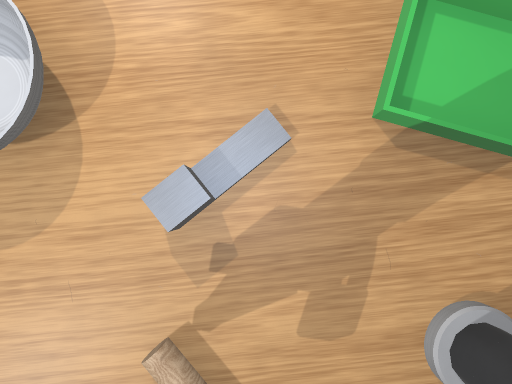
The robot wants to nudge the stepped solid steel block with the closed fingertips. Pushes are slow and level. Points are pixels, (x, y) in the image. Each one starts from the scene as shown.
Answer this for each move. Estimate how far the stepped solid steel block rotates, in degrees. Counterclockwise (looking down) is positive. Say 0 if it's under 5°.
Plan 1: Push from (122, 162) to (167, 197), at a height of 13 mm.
16
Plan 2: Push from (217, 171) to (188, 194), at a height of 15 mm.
0
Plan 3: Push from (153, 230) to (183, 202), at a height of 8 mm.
0
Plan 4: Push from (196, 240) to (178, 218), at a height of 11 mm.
-17
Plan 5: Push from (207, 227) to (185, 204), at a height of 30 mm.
-17
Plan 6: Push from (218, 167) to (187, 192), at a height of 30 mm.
0
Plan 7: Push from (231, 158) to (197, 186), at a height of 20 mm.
0
